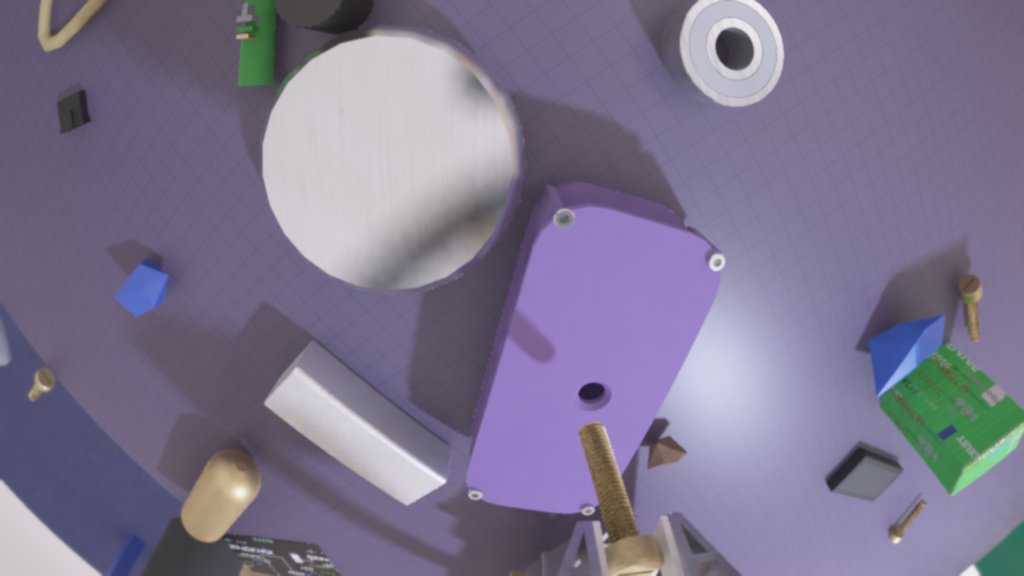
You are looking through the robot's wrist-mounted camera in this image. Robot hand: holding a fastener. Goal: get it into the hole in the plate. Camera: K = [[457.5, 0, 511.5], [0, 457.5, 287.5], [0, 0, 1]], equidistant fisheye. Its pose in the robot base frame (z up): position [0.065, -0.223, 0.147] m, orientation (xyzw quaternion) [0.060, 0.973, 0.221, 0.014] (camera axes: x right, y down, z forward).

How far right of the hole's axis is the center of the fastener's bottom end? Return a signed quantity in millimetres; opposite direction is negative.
-2.6
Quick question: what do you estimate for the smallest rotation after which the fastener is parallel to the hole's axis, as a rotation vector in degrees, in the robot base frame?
[9, 6, 0]
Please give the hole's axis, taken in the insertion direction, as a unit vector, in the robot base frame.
[0.00, 0.00, -1.00]
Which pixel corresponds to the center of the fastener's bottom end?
(591, 429)
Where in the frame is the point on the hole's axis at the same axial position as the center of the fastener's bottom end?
(601, 435)
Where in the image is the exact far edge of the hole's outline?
(594, 406)
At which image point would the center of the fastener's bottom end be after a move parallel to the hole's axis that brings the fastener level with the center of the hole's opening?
(583, 390)
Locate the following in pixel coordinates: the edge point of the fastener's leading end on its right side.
(603, 425)
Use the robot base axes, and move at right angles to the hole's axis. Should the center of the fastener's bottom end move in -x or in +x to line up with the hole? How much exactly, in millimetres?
-x, 3.1 mm
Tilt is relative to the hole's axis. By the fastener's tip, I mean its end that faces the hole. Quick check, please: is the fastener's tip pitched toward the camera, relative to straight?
Yes
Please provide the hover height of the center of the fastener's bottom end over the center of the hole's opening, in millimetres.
18.5 mm
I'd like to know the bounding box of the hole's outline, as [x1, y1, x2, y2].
[578, 385, 606, 407]
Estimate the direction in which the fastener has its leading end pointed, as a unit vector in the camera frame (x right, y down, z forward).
[-0.13, -0.56, 0.82]
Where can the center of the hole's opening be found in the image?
(592, 396)
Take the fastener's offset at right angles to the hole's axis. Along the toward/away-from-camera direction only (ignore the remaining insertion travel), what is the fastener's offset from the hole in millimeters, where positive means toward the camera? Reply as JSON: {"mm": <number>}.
{"mm": 3.4}
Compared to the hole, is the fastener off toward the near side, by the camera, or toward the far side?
Toward the near side, 3.4 mm.
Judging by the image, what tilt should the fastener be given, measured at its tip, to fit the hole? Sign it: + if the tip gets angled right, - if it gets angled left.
5°
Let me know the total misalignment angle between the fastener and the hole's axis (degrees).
11 deg
